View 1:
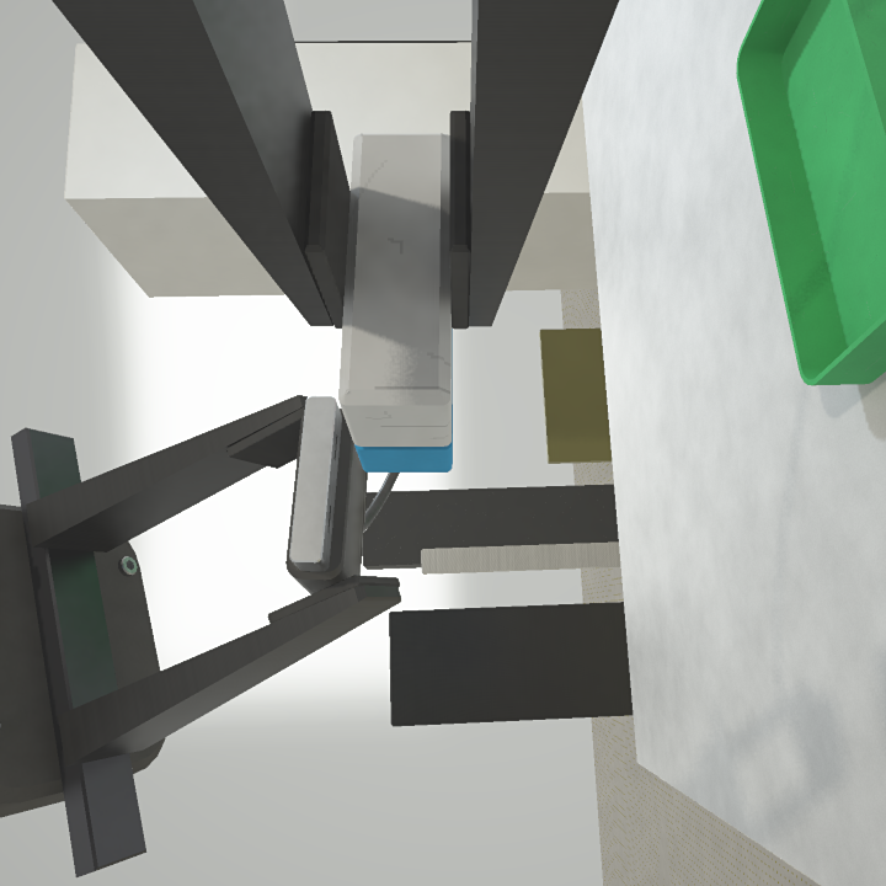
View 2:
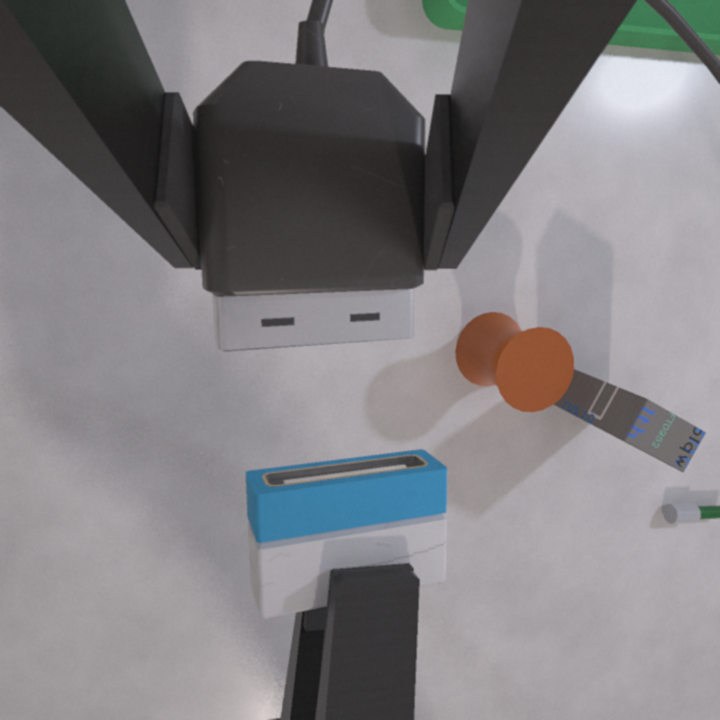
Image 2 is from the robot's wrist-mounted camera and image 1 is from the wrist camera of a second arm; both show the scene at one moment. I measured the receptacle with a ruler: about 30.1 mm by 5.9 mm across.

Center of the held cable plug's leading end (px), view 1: [313, 475]

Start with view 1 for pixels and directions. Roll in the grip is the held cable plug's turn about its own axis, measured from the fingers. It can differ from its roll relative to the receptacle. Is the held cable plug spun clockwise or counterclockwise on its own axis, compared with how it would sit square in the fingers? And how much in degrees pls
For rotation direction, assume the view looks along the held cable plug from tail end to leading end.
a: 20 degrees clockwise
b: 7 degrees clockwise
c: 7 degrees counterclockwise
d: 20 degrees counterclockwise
d
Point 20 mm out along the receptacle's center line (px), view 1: [417, 406]
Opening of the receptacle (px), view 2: [347, 469]
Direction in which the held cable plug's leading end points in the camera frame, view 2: [0.01, 0.98, 0.19]
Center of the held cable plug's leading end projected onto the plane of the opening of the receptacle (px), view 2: [321, 515]

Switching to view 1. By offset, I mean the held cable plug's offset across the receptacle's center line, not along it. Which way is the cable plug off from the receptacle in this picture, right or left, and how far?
Left, 19.9 mm

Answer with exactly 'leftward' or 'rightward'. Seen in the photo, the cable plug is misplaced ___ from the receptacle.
leftward

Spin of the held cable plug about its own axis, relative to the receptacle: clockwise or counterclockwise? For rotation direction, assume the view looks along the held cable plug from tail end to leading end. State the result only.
Counterclockwise
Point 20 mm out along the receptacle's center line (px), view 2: [345, 364]
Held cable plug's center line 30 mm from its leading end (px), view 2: [313, 130]
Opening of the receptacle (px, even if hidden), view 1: [410, 350]
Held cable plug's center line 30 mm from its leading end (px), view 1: [338, 521]
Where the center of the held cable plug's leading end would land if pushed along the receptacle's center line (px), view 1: [278, 413]
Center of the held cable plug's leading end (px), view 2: [318, 342]

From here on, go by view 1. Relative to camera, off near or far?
Near

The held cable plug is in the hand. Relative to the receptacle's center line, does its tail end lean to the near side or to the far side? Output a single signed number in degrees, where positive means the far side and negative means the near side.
0
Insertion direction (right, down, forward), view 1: [0.00, -0.36, -0.93]
